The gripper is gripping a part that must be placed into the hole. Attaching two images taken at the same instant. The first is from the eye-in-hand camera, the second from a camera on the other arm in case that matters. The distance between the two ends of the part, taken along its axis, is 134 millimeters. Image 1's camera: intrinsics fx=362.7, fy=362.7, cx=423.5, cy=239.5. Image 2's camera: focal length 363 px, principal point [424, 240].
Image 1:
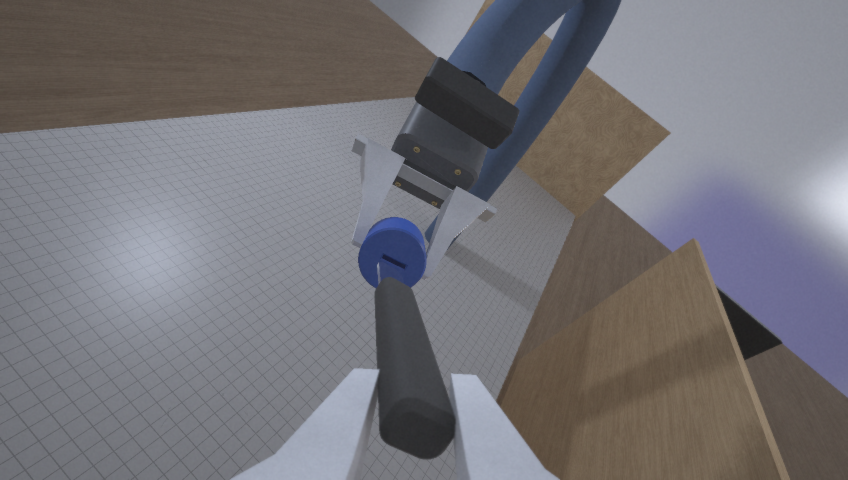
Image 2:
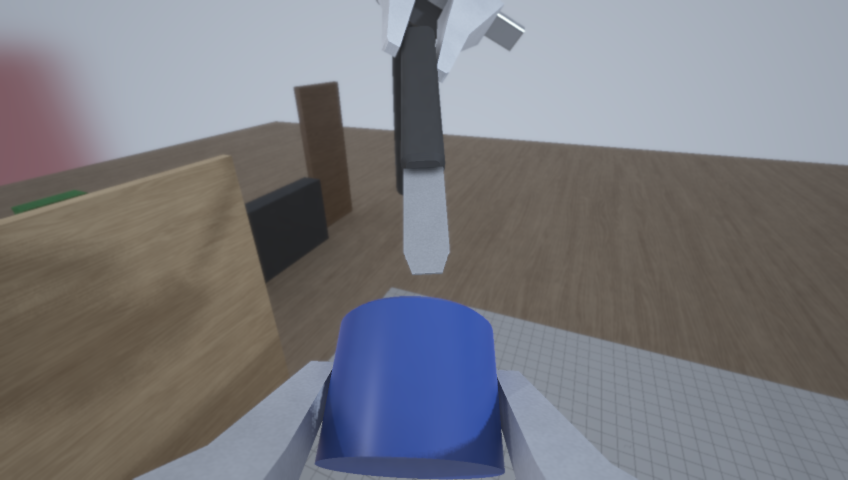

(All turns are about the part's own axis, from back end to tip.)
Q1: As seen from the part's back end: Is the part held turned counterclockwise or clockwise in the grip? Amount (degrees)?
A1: clockwise, 29.4°
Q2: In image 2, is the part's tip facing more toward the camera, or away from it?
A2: toward
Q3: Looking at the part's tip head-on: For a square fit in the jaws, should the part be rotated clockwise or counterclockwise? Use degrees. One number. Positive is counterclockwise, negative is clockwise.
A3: -29.4
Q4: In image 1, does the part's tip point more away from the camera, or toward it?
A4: away
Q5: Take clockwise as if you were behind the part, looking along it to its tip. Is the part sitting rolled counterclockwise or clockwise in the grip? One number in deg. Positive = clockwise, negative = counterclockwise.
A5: +29.4
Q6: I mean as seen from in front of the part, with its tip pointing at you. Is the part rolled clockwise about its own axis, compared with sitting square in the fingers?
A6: no
